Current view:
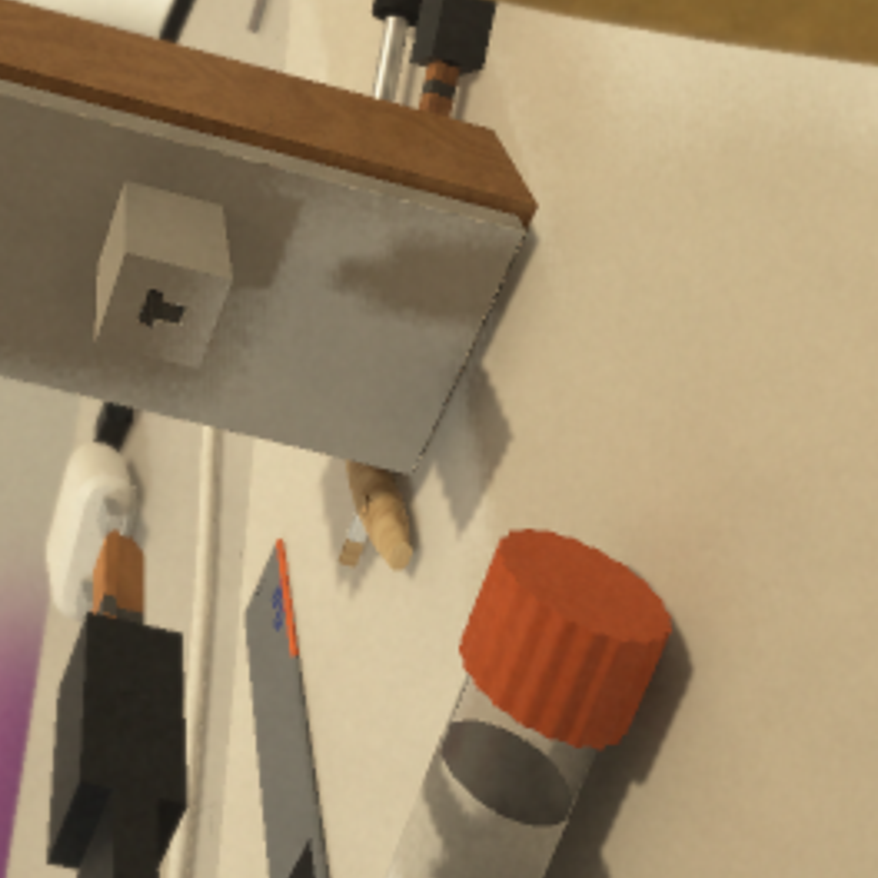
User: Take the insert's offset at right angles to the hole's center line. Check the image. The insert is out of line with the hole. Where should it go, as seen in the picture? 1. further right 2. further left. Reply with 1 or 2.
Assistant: 1

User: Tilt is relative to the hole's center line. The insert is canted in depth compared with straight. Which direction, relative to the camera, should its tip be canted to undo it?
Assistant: Away from the camera

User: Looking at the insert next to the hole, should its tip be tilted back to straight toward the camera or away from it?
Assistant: Its tip should be tilted back away from the camera.

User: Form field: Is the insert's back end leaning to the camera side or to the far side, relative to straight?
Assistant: The back end leans 2° to the far side.

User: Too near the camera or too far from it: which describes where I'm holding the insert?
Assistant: Too far from it.
